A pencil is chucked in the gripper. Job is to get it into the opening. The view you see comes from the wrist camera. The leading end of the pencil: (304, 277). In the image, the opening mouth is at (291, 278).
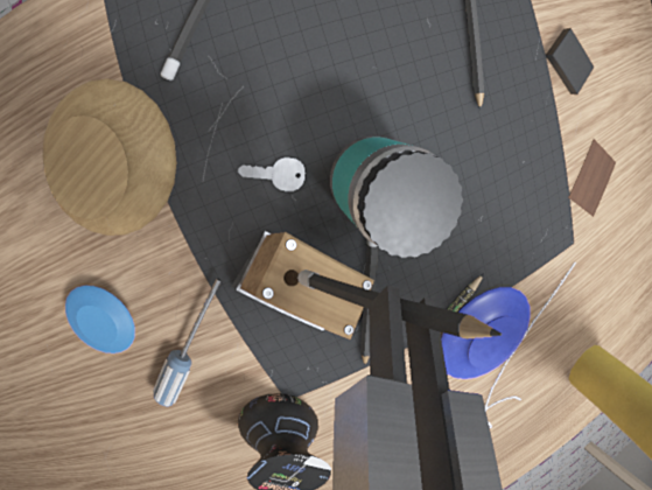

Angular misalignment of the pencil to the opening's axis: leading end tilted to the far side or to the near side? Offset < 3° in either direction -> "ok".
Near side

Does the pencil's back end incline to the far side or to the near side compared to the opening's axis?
Far side

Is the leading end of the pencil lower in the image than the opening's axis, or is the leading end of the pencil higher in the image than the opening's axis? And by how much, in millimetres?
Higher, 2 mm

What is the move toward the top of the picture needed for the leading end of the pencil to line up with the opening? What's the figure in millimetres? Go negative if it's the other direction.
-2

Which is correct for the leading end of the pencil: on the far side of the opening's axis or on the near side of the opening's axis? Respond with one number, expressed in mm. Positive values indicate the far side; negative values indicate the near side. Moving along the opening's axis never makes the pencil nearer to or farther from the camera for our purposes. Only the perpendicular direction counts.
5

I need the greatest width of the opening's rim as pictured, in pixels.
17 px

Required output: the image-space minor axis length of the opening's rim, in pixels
16 px

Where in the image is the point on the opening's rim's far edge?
(299, 279)

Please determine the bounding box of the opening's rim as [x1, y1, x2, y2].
[283, 269, 299, 286]

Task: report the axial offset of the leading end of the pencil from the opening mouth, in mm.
9 mm

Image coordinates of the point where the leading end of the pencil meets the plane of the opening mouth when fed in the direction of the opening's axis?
(299, 276)

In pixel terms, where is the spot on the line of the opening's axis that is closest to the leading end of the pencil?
(296, 279)

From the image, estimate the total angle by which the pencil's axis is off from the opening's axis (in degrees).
7°
